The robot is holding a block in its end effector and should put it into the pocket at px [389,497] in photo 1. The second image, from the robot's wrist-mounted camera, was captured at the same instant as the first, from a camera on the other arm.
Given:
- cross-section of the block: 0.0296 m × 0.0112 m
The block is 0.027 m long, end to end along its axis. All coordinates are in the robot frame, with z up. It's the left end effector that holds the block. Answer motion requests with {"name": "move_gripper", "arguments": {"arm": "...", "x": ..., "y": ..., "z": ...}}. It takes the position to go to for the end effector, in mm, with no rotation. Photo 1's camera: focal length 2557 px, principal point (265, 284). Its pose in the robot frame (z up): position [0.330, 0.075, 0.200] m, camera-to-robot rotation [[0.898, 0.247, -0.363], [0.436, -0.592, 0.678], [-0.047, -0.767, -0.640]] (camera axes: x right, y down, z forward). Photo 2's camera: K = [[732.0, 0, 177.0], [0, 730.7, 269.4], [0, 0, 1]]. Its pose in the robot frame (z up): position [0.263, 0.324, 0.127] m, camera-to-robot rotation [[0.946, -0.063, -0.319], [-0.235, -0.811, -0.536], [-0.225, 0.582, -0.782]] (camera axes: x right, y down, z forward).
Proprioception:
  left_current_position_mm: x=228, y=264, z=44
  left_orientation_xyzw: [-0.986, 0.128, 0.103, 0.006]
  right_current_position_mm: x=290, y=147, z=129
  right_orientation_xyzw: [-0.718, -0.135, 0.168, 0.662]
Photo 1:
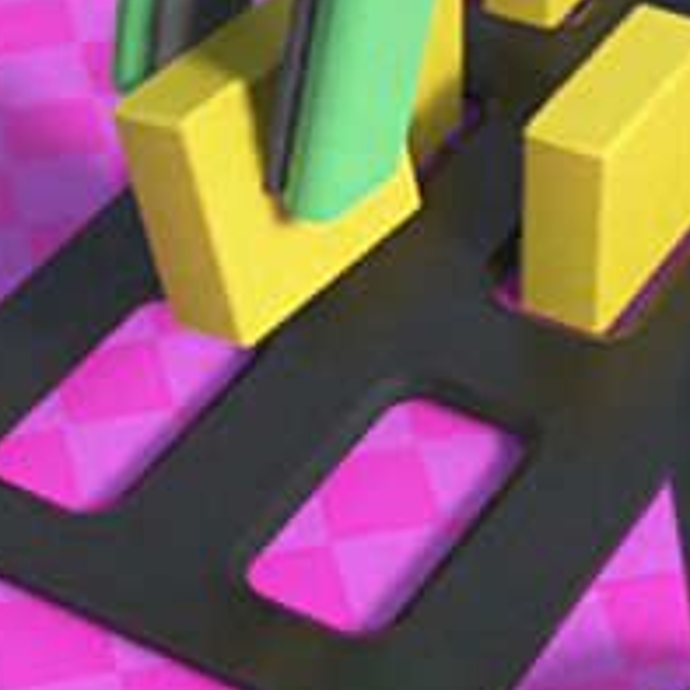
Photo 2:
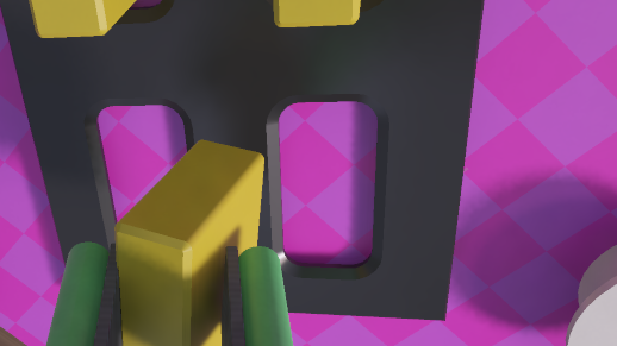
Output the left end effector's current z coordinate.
44 mm

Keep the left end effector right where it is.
{"name": "move_gripper", "arguments": {"arm": "left", "x": 228, "y": 264, "z": 44}}
